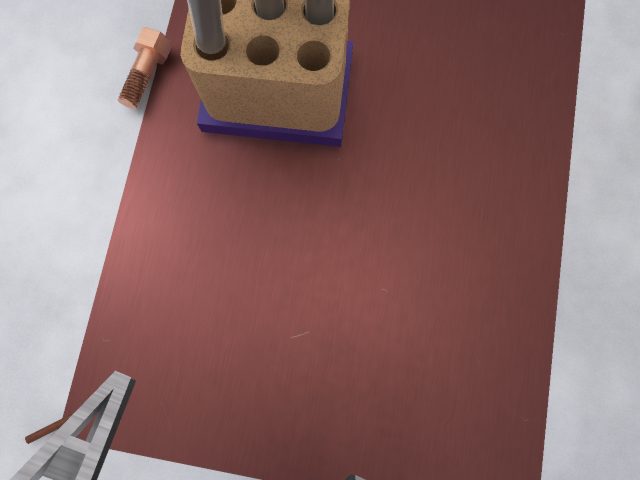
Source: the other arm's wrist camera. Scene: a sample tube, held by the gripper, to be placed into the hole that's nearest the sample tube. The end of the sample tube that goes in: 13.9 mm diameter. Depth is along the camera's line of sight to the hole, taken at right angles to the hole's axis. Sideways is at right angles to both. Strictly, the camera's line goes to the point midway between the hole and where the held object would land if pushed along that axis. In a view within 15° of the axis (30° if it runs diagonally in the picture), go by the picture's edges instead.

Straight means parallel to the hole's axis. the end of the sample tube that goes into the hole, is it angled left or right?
left
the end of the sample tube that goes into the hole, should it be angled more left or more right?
right
